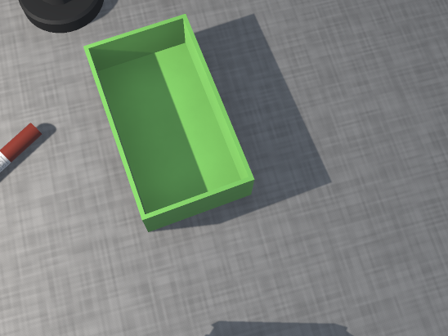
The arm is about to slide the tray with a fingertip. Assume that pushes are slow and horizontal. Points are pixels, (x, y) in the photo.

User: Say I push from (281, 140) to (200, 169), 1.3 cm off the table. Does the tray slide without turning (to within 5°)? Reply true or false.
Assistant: false
